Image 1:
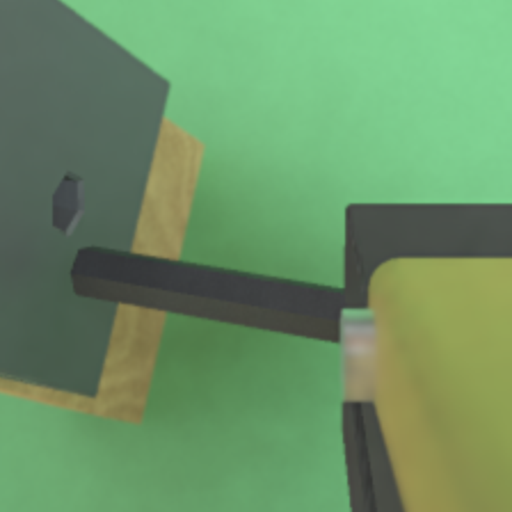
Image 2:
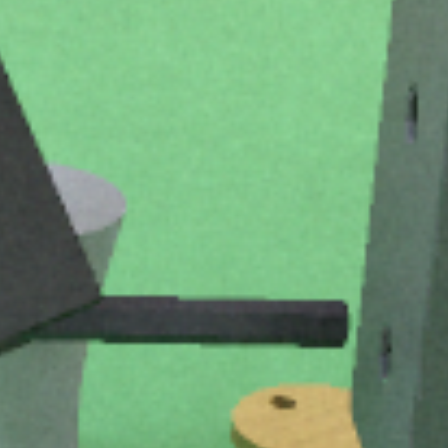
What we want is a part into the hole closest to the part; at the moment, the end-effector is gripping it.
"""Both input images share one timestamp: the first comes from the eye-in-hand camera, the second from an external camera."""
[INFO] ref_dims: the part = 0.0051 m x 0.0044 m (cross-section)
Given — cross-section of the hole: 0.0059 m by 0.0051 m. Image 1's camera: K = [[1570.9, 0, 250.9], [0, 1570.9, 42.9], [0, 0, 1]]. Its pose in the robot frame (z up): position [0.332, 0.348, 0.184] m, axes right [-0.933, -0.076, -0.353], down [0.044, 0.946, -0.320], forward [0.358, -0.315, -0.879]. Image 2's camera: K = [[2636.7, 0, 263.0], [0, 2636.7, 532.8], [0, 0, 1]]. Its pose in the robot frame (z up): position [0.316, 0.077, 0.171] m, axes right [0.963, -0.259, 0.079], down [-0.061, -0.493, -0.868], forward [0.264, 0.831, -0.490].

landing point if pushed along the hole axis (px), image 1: [52, 264]
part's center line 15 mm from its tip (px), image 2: [208, 321]

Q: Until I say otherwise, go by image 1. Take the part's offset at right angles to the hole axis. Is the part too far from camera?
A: No

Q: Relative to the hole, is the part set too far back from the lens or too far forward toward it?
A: Too far forward toward the lens, 1.1 mm.
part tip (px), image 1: [81, 269]
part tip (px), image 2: [346, 324]
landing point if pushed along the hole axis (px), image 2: [376, 325]
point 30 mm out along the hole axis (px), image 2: [103, 345]
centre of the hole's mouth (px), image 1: [68, 203]
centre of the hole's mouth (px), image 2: [384, 351]
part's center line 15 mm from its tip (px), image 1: [224, 295]

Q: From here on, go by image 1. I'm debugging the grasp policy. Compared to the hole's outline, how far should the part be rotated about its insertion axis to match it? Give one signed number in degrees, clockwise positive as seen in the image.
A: 17.8°

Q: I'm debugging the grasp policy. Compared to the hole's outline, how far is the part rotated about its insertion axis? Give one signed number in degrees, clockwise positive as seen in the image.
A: -17.8°
